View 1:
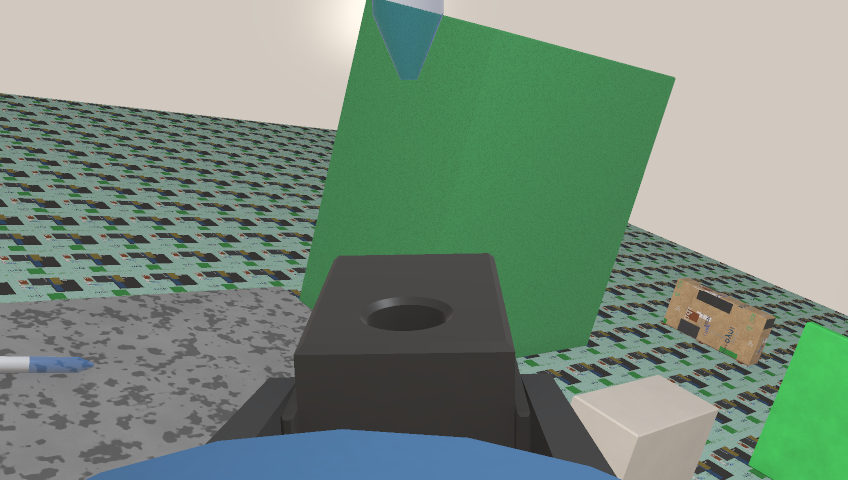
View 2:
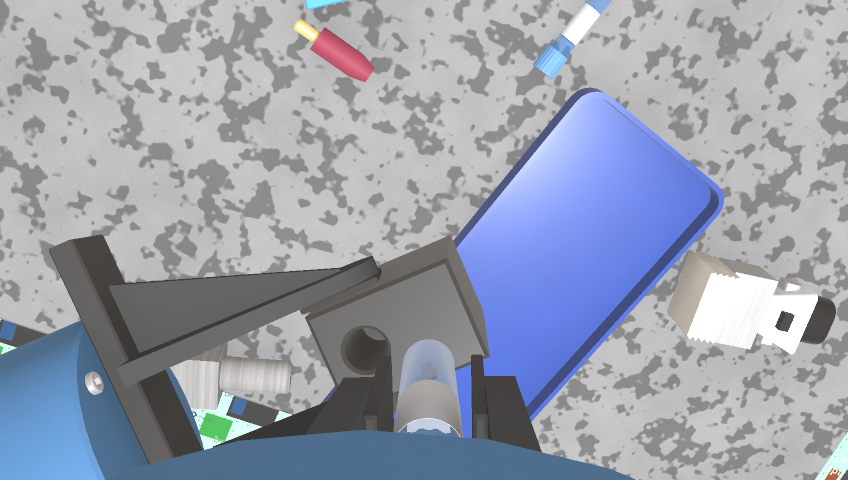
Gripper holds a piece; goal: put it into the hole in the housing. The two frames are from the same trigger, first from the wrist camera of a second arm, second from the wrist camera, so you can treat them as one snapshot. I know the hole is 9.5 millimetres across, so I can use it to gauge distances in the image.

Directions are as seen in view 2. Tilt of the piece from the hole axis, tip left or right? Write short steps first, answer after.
Tip at (428, 353)
30 mm back along its center line: (428, 403)
If it were straight, that would be at (420, 403)
The difference has a component of 8.1 px right
At about 6.82 px/mm, that's 8.1 / 6.82 = 1.2 mm
Its back end leans asin(1.2 / 30) = 2° that way, so its tip points left
So: left

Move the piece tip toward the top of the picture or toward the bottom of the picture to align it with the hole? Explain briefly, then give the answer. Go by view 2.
Tip at (428, 353), hole at (365, 350)
Gap along the axis ≈ 25.8 mm
Pushed straight in, it lands at (433, 324)
Its miss has a component of 26.8 px toward the top of the picture
Scale that way ≈ 4.52 px/mm
Offset = 26.8 / 4.52 = 5.9 mm
So: down

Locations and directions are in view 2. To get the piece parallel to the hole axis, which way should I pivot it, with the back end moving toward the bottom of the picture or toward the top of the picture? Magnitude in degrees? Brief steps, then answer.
Tip at (428, 353)
30 mm back along its center line: (428, 403)
If it were straight, that would be at (420, 403)
The difference has a component of 0.2 px toward the top of the picture
At about 6.66 px/mm, that's 0.2 / 6.66 = 0.0 mm
Its back end leans asin(0.0 / 30) = 0° that way
So: 0°

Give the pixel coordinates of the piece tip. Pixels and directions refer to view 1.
(408, 79)

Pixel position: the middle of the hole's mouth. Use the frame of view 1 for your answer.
(406, 312)

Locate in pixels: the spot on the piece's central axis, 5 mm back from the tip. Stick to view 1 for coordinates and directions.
(408, 39)

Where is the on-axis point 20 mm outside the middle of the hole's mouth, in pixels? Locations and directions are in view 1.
(401, 144)

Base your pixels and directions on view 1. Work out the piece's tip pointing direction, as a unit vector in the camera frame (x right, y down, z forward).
[0.01, 0.97, 0.24]

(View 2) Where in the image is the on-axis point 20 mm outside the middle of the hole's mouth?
(353, 375)

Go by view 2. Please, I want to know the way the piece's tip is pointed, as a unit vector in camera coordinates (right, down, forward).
[0.00, -0.10, 1.00]

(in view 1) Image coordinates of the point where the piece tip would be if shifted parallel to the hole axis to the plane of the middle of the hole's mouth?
(414, 270)

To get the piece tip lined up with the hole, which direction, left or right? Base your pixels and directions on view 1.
left

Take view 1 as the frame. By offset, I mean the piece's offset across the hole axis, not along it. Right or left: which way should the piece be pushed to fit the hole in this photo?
It should be pushed to the left.

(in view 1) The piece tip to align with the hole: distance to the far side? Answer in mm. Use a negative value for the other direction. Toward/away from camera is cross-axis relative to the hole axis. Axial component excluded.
-15.9

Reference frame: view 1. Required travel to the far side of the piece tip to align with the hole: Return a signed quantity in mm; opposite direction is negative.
-15.9

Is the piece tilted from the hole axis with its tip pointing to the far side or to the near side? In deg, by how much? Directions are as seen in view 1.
2° to the near side
